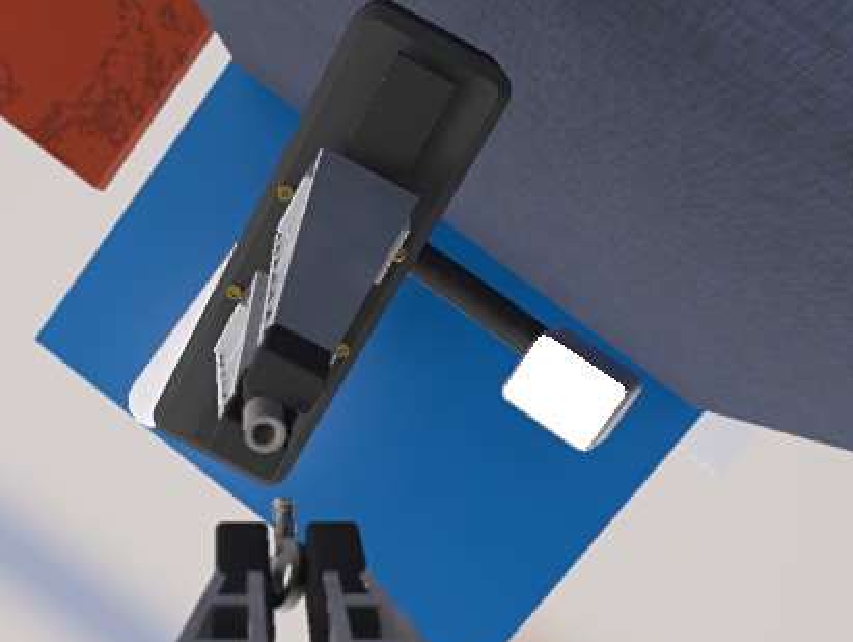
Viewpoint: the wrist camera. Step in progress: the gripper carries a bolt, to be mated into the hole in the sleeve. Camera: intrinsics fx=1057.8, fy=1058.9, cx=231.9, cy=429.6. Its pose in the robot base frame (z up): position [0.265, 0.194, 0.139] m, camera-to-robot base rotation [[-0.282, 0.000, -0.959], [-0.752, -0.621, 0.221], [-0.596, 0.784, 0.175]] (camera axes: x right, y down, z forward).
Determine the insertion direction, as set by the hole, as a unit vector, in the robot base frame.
[-0.84, 0.49, -0.22]

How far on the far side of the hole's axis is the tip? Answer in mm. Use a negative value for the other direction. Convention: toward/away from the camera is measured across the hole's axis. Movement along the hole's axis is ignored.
4.0

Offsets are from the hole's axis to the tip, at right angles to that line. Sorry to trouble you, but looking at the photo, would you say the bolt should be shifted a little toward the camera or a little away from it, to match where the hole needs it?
toward

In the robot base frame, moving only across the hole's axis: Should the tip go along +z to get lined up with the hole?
no

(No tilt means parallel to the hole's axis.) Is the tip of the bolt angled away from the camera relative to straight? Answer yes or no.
no

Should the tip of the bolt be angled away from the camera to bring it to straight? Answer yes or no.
yes

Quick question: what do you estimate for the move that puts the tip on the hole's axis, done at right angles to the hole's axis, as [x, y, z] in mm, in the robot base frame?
[2.5, 3.7, -1.3]

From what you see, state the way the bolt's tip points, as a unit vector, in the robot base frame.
[-0.62, 0.62, -0.47]
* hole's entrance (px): (265, 434)
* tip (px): (283, 503)
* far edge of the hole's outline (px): (265, 445)
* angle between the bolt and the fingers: 25°
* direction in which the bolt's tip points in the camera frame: [-0.01, -0.76, 0.65]
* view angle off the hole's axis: 29°
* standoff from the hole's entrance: 19.1 mm
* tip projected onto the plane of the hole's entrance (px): (278, 451)
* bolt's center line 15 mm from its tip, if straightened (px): (287, 550)
